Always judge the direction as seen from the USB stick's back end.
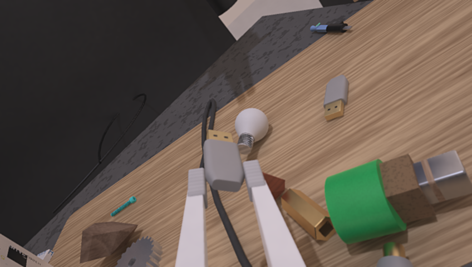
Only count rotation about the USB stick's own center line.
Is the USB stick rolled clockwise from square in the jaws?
Yes
